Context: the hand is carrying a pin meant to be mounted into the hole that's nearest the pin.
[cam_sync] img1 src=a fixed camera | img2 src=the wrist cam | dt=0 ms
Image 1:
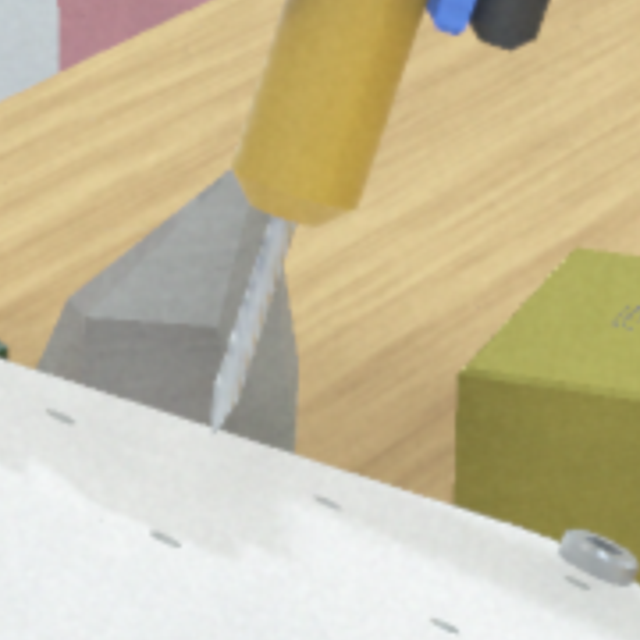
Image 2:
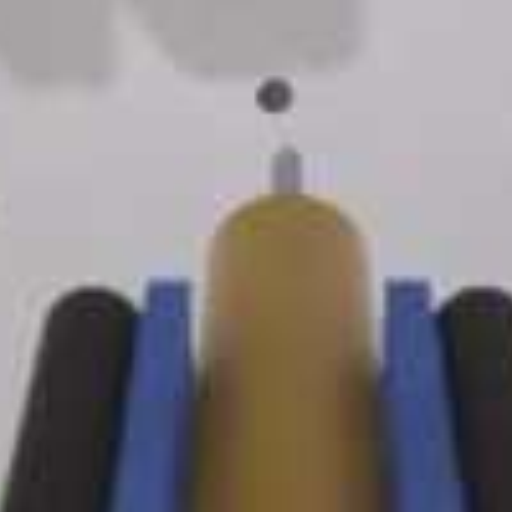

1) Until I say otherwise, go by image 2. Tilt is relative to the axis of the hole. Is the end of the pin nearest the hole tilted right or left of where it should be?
right
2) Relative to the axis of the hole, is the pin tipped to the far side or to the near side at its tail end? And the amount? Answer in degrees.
Near side, 3 deg
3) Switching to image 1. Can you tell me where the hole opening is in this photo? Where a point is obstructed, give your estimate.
[165, 539]
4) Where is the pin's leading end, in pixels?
[212, 434]
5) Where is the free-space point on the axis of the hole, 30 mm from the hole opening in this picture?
[338, 151]
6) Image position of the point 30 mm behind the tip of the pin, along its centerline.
[349, 22]
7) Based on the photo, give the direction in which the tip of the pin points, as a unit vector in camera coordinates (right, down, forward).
[-0.31, 0.90, 0.30]
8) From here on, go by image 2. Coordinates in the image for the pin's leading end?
[287, 146]
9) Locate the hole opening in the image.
[275, 96]
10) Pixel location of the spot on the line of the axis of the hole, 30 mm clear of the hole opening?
[325, 308]
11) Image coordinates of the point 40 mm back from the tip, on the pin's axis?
[287, 471]
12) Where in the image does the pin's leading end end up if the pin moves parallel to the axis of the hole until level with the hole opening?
[275, 96]
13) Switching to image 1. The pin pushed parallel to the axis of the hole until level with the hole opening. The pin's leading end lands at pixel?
[165, 539]
